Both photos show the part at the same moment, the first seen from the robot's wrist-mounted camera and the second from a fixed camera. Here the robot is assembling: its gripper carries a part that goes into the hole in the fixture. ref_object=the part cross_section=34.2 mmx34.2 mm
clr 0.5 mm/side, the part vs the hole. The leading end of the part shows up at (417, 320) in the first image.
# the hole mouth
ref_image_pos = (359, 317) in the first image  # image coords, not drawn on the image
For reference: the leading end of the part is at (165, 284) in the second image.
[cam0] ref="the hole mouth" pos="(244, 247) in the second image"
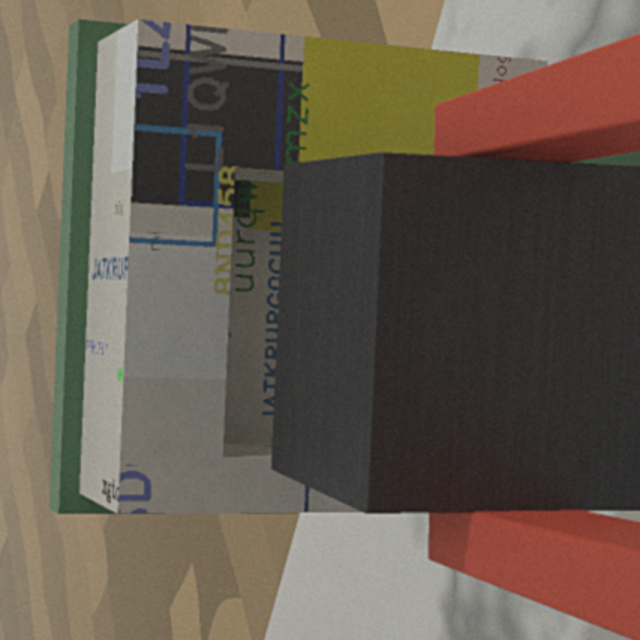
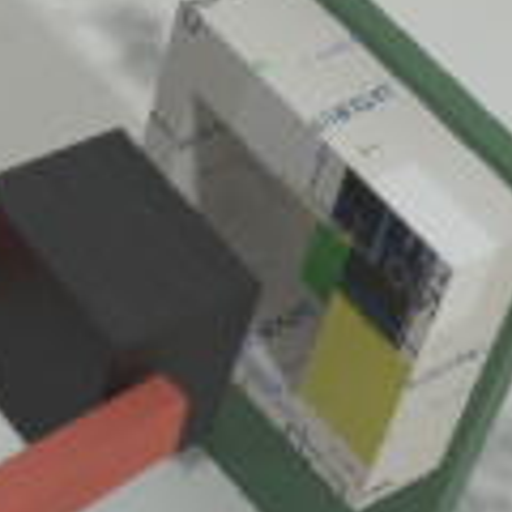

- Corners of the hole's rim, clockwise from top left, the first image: (234, 167), (488, 185), (477, 459), (222, 457)
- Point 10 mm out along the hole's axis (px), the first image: (399, 319)
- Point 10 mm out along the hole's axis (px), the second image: (190, 273)
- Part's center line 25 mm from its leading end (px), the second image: (24, 341)
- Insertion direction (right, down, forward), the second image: [0.85, -0.40, 0.34]
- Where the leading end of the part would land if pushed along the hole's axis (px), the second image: (244, 245)
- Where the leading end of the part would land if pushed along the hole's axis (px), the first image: (357, 317)
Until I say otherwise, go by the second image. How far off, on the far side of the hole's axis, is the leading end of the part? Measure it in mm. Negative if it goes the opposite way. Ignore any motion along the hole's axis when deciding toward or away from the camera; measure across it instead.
0
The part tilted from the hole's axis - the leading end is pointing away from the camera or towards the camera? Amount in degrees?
Away, 1°
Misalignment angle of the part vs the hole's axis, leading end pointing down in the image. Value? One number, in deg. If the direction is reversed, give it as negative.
3
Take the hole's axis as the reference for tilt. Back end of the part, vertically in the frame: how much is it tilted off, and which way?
3°, up
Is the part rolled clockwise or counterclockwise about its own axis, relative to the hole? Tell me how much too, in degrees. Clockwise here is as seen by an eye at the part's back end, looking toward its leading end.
Counterclockwise, 1°
